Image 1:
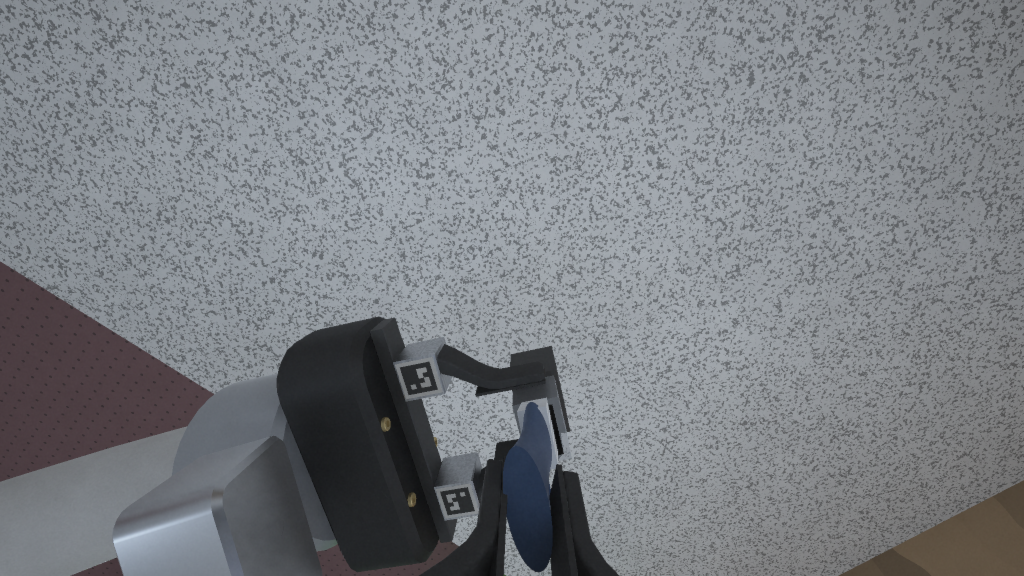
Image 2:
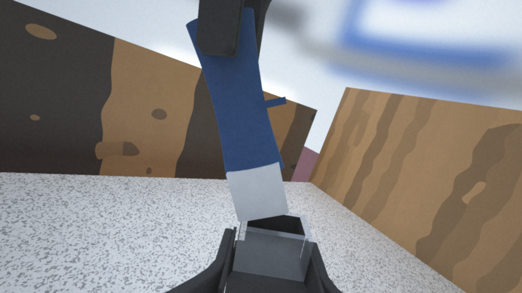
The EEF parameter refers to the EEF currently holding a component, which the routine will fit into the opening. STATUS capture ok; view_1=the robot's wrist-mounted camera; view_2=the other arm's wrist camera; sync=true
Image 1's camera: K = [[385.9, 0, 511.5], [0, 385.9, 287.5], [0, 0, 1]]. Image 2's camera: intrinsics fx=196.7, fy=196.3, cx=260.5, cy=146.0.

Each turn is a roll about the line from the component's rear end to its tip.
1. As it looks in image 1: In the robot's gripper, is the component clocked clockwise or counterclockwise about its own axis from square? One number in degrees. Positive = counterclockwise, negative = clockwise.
+21
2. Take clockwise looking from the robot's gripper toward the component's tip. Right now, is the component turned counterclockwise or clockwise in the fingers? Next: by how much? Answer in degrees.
21 deg counterclockwise
